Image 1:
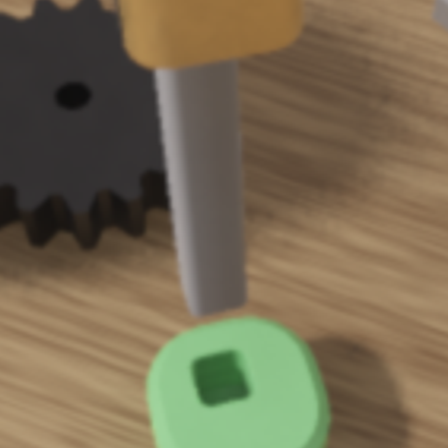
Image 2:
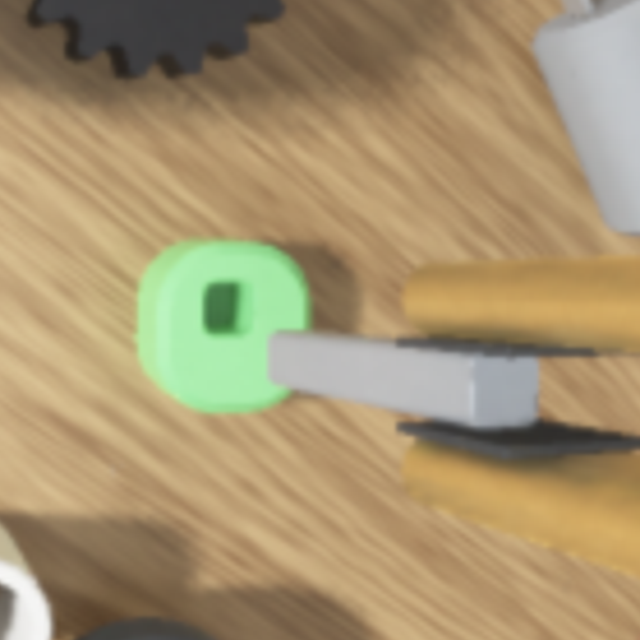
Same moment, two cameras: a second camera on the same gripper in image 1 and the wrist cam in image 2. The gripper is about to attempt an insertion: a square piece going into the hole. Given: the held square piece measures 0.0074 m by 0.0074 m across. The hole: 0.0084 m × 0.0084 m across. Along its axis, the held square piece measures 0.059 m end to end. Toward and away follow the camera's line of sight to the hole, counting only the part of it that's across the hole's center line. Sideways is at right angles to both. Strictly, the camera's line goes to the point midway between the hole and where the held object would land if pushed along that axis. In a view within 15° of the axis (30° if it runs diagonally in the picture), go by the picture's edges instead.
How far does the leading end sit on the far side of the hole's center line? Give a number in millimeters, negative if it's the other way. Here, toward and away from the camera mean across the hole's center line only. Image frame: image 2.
0
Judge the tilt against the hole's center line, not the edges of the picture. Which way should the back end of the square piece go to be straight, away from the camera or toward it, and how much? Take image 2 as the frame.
Away from the camera, 2 degrees.
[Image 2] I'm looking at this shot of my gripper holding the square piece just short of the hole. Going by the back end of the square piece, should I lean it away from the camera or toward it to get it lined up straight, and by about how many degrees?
Away from the camera, 2°
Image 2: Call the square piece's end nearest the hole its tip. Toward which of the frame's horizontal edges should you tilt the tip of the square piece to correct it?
Toward the top edge
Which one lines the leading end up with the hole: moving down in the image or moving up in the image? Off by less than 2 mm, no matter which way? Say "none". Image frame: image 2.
up
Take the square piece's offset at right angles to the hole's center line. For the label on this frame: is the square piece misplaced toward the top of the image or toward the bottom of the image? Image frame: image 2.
Bottom
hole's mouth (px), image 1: (222, 377)
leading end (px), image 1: (214, 289)
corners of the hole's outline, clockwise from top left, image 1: (188, 359), (243, 346), (257, 395), (201, 408)
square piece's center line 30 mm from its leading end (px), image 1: (200, 126)
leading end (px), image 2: (292, 357)
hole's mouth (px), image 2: (229, 308)
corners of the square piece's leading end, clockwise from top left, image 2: (266, 330), (318, 329), (317, 384), (266, 386)
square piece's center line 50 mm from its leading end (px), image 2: (462, 382)
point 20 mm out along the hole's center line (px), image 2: (271, 323)
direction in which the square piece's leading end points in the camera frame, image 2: [-0.24, 0.00, 0.97]
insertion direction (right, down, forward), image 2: [-0.24, -0.09, 0.97]
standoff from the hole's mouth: 32 mm
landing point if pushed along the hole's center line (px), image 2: (221, 328)
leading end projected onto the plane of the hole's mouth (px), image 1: (219, 397)
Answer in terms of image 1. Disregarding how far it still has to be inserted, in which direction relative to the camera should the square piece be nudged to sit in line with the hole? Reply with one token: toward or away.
away
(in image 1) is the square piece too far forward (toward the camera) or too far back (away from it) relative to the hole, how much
too far forward, 3 mm
